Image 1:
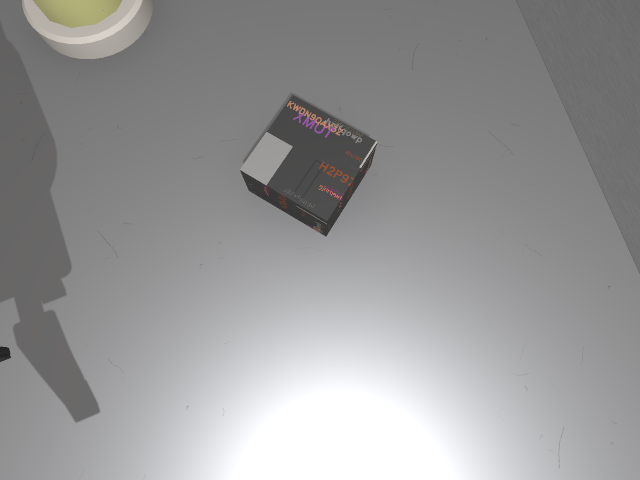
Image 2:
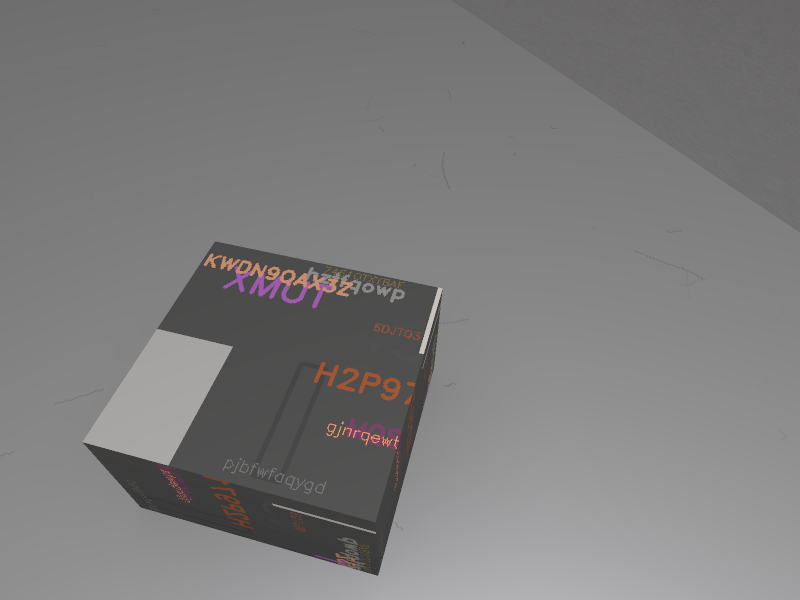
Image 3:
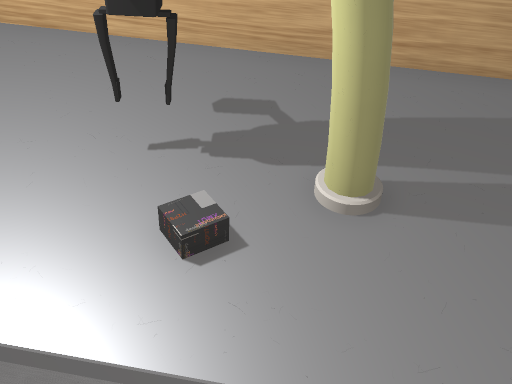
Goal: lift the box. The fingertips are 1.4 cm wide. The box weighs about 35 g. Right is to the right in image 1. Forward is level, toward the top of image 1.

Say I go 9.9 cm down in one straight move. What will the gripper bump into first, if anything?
The table
